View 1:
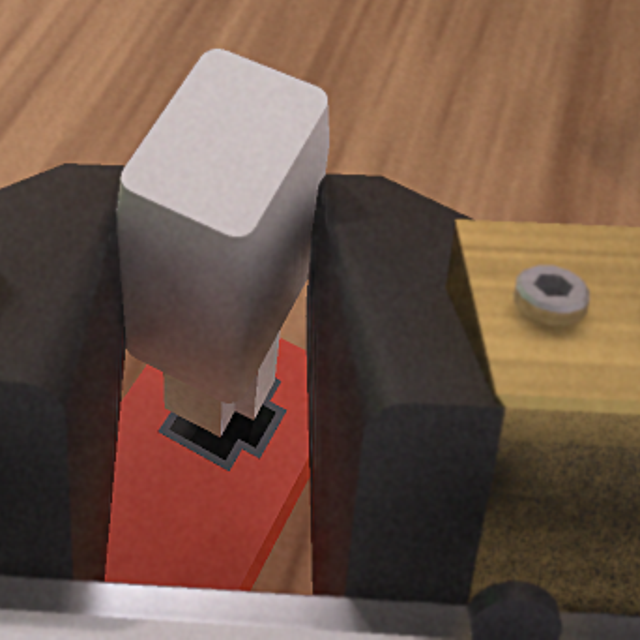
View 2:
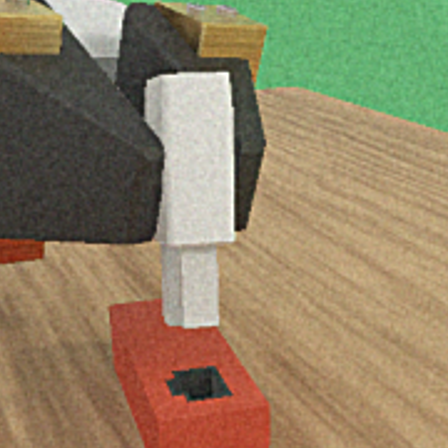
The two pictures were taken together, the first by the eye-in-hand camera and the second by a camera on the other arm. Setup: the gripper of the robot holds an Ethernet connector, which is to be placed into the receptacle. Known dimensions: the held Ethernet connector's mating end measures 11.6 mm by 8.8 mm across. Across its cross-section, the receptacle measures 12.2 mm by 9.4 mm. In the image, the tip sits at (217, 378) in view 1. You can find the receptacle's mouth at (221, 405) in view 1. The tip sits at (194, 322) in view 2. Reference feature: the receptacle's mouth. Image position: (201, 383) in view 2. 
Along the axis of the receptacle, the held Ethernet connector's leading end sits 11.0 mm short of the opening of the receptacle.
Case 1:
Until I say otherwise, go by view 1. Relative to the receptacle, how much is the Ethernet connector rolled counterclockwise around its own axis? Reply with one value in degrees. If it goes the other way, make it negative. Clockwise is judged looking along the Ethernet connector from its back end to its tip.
0.3

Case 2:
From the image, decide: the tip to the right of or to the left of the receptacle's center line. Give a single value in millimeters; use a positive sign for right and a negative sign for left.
-1.1

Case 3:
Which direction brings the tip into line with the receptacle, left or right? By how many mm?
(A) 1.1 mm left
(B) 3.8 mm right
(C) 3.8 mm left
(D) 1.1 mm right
D

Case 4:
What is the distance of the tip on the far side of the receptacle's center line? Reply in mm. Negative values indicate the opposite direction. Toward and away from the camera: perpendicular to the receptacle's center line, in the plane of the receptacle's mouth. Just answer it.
-4.4

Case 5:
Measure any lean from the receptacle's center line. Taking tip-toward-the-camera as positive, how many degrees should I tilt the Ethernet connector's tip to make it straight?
10.2 degrees

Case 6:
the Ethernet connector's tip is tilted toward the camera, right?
no

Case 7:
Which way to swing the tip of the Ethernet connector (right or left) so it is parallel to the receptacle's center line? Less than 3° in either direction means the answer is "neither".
Left

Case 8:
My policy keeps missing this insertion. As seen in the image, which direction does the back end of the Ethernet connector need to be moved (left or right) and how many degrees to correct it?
Right, 5.3 degrees
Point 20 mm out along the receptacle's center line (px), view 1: (249, 297)
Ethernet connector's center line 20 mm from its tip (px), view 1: (221, 281)
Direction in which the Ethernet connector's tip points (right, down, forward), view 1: [0.04, 0.64, 0.77]
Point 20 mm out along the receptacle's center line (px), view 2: (198, 284)
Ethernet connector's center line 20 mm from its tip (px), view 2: (190, 213)
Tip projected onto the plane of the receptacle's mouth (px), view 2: (196, 373)
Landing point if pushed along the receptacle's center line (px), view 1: (203, 435)
